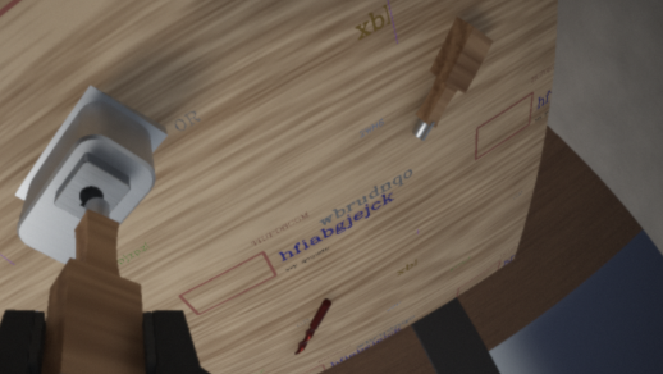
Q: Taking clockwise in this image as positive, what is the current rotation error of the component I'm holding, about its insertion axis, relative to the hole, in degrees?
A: -6°
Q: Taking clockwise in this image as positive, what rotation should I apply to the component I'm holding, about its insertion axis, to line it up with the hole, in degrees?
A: +6°
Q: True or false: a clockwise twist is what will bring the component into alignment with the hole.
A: True
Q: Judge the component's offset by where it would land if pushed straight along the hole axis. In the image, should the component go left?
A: Yes
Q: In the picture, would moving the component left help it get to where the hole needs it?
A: Yes
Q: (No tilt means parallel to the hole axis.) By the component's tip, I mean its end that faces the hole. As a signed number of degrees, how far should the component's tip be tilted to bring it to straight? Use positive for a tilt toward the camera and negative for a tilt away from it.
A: -2°
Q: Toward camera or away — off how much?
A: 4 mm toward the camera.
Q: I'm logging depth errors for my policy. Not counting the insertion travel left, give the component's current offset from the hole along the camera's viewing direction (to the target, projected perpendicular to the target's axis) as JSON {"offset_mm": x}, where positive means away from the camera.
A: {"offset_mm": -4}
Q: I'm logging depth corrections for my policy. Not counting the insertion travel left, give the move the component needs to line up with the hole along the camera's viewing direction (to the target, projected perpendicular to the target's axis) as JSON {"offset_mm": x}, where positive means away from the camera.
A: {"offset_mm": 4}
